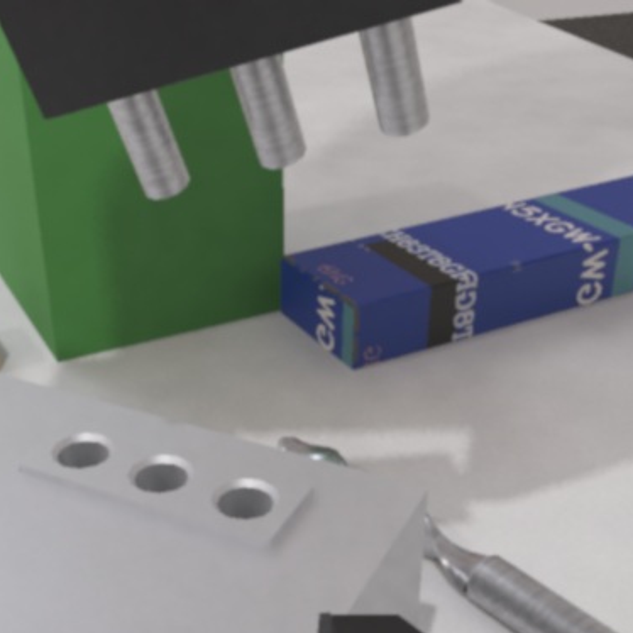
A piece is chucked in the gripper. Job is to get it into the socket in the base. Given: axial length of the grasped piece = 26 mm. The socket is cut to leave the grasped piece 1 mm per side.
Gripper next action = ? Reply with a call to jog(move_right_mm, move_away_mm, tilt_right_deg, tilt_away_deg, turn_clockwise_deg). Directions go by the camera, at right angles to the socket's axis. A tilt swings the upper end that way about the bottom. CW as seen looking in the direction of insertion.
jog(-15.0, 8.5, 15, 14, 26)
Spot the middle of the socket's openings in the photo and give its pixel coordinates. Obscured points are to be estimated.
(160, 473)
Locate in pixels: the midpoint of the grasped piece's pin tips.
(282, 154)
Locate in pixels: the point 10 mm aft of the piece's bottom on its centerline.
(255, 63)
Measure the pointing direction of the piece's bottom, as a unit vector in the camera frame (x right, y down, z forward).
[0.30, 0.67, 0.68]
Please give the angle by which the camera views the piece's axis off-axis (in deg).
58
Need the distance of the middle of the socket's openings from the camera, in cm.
13.4 cm
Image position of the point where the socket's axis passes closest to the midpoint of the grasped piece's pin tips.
(134, 135)
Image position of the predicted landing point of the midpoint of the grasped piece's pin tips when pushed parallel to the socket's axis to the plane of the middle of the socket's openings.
(285, 508)
